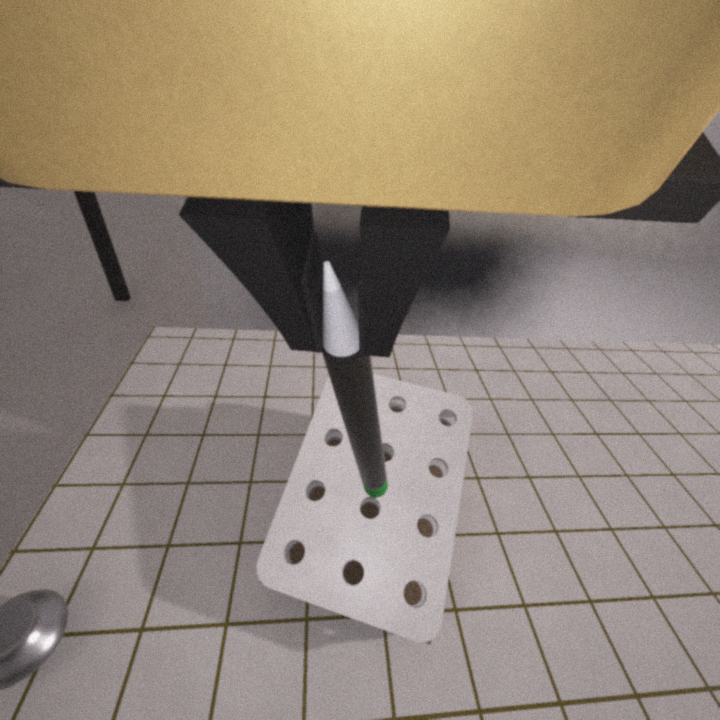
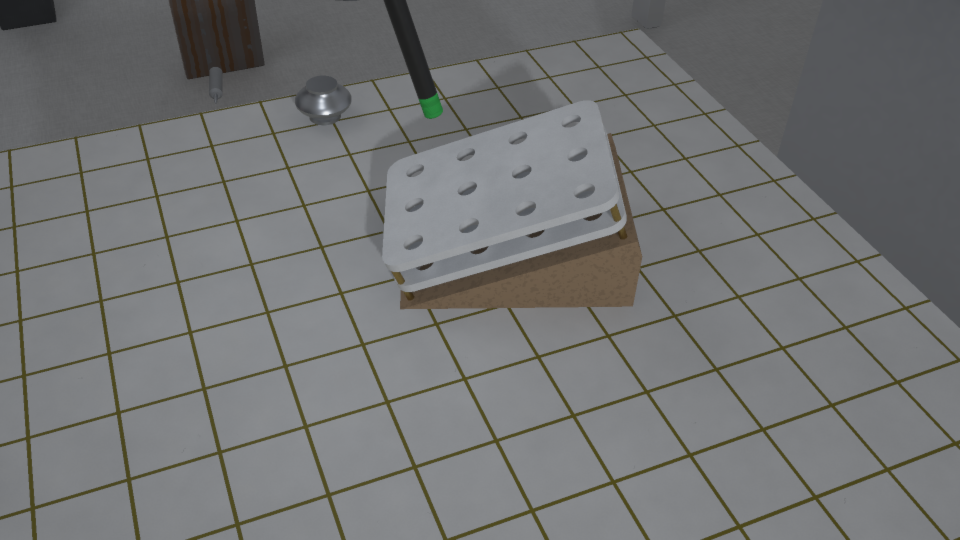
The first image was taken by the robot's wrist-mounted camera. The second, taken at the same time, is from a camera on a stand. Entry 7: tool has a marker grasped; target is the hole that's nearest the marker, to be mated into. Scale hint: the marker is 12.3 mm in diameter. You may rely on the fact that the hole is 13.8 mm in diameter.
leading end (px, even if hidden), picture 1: (375, 485)
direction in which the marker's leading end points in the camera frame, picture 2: [0.27, 0.77, 0.57]
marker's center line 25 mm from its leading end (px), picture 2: (421, 78)

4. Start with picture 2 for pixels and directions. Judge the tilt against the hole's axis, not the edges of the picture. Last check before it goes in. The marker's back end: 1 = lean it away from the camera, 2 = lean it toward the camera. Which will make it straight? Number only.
2

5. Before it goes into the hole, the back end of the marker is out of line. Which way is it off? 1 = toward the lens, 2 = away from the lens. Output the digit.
2
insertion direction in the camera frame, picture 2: [0.34, 0.68, 0.65]
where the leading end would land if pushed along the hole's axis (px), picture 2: (469, 189)
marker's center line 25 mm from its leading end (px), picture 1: (372, 468)
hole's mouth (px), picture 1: (370, 507)
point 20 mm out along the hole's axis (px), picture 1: (370, 502)

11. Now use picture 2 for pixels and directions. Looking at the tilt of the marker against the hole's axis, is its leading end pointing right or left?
left

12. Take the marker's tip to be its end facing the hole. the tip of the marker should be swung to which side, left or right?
right

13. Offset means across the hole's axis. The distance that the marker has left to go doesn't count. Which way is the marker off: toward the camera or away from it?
Toward the camera, 1.9 mm.

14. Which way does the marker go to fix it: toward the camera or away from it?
Away from the camera, 1.9 mm.
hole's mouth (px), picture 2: (467, 188)
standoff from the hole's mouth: 63.4 mm
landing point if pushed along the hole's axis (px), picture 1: (373, 505)
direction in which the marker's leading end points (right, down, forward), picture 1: [0.10, 0.59, 0.80]

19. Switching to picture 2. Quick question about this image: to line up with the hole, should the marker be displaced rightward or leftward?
It should be displaced leftward.

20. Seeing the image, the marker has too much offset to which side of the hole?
The right
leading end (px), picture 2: (434, 114)

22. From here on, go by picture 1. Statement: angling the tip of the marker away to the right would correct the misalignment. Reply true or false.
false
